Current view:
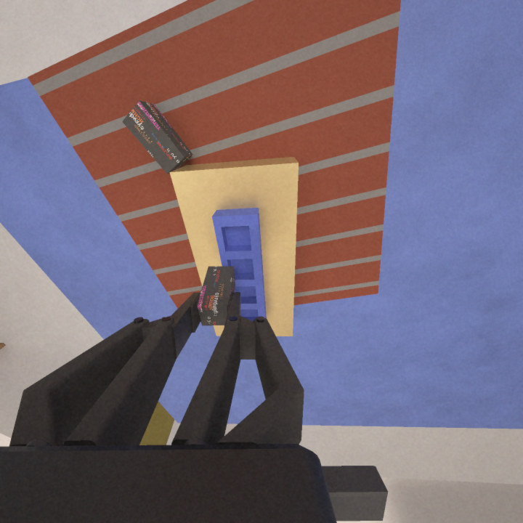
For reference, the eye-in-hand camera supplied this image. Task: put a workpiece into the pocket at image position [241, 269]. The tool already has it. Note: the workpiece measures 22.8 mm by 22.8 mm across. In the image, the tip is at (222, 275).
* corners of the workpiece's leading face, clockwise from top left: (209, 266), (233, 266), (234, 284), (212, 284)
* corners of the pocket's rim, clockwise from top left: (226, 259), (252, 258), (254, 279), (230, 279)
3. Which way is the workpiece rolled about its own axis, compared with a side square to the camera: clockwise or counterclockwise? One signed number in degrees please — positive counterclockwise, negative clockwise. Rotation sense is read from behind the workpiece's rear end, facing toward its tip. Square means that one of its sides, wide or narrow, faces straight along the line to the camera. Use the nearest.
14
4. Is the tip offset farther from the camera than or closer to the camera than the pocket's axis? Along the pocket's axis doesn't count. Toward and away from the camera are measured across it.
farther
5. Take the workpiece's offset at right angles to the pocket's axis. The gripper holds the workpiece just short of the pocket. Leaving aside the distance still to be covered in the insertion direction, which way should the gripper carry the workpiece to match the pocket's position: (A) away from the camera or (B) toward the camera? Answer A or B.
B
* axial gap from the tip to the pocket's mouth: 7 mm
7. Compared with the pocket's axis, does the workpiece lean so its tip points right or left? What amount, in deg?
5° left
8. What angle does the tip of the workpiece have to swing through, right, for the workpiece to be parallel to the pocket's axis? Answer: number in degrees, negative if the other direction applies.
5
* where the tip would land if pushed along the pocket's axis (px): (223, 270)
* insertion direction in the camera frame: [0.07, -0.56, 0.83]
